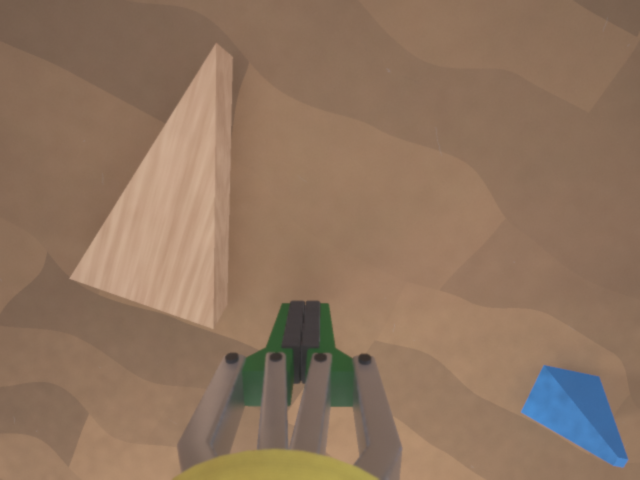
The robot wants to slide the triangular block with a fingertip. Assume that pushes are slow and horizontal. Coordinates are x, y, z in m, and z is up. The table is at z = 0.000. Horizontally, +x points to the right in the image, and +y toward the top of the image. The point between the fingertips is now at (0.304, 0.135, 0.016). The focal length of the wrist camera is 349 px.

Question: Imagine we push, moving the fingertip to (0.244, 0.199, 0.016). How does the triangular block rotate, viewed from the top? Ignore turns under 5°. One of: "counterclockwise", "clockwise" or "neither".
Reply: counterclockwise

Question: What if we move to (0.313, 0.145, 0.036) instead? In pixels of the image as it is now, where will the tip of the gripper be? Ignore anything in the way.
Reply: (325, 320)
